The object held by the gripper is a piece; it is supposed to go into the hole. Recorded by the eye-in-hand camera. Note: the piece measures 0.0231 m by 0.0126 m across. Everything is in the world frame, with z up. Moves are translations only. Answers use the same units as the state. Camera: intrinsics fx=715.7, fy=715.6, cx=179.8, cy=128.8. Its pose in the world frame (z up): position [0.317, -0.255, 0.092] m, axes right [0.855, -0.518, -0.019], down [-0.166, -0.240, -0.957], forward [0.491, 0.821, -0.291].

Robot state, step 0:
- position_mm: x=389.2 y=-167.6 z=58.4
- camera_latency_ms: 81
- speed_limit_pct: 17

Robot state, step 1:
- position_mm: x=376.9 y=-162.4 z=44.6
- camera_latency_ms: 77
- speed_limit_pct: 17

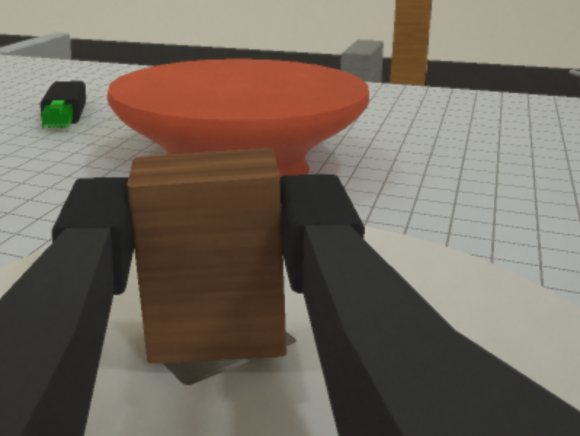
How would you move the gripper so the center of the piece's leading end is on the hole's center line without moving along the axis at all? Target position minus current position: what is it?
x=2.2 y=1.0 z=0.0

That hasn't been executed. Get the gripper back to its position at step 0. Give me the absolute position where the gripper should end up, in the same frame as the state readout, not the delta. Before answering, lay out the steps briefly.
Now at x=376.9 y=-162.4 z=44.6
Move by x=12.3 y=-5.2 z=13.8
x: 376.9 + 12.3 = 389.2
y: -162.4 - 5.2 = -167.6
z: 44.6 + 13.8 = 58.4
=> x=389.2 y=-167.6 z=58.4

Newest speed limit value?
17%
